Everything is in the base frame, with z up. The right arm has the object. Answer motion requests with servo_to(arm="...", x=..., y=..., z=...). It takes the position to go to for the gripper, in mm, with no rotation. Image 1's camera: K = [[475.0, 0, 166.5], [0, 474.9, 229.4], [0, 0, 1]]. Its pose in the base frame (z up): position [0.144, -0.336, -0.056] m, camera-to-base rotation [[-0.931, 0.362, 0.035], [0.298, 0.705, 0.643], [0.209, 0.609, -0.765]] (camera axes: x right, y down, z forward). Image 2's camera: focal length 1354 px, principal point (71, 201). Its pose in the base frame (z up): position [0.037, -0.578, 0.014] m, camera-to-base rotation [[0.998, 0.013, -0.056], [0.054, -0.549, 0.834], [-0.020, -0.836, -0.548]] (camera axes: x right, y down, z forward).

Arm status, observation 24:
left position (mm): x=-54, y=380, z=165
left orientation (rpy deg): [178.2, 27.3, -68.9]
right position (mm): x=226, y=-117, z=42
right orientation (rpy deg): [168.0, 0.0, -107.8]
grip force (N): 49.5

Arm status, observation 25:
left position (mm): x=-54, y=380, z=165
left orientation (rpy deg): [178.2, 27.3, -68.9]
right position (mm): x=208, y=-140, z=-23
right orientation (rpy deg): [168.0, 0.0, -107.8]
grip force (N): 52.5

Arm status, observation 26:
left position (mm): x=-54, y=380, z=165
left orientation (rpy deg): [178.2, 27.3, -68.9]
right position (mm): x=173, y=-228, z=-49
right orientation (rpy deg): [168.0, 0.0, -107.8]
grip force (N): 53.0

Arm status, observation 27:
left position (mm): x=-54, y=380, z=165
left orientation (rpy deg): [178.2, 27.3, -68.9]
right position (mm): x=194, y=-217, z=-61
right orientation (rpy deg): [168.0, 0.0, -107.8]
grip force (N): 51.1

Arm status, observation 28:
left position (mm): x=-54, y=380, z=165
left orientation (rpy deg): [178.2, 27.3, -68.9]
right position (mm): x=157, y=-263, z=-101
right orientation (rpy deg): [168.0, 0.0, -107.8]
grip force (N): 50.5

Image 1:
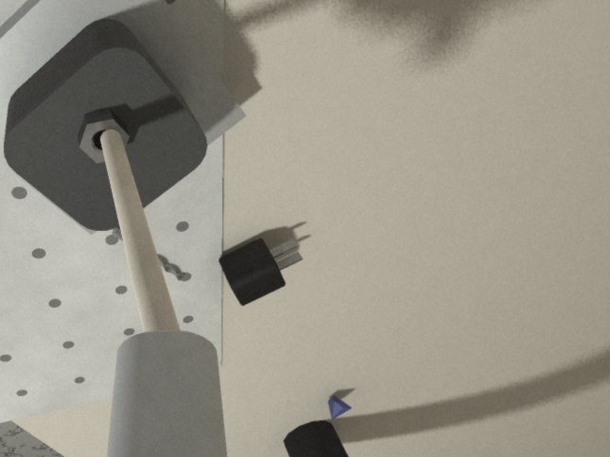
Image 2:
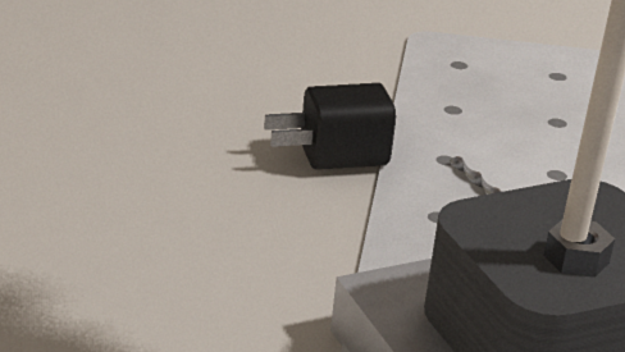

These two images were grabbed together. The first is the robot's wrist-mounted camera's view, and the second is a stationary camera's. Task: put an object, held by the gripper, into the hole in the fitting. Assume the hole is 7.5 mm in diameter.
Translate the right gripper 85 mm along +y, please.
servo_to(arm="right", x=157, y=-178, z=-101)
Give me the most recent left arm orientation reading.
[178.2, 27.3, -68.9]
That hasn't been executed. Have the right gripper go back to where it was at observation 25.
servo_to(arm="right", x=208, y=-140, z=-23)
